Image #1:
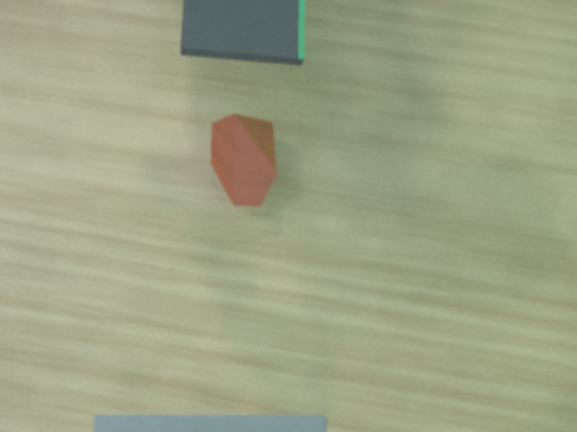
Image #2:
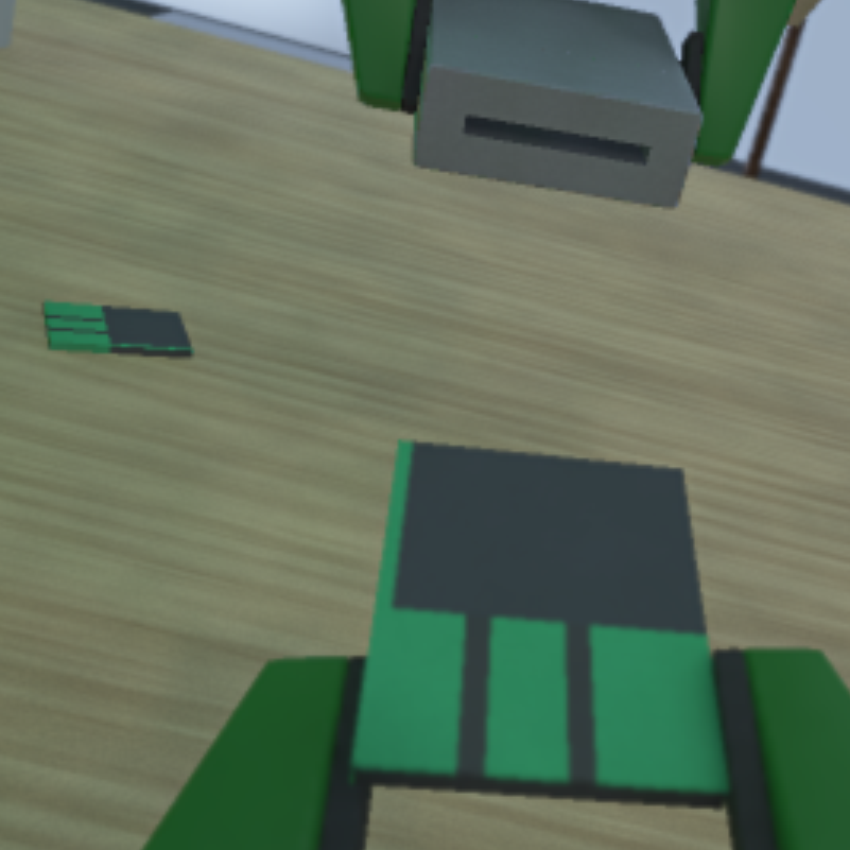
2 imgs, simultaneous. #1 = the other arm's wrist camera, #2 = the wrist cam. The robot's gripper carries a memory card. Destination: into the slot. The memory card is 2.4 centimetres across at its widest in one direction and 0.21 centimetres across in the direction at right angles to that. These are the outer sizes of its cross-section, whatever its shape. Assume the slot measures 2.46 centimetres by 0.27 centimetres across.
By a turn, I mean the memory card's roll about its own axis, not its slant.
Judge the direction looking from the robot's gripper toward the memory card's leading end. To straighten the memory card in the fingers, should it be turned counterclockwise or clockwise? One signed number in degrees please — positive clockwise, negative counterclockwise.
-8
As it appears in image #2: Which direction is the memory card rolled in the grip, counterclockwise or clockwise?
Clockwise
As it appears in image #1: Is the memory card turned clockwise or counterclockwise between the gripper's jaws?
Counterclockwise
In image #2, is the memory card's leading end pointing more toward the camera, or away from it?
Away
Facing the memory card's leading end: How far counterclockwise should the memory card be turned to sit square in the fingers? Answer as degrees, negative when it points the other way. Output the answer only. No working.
-8
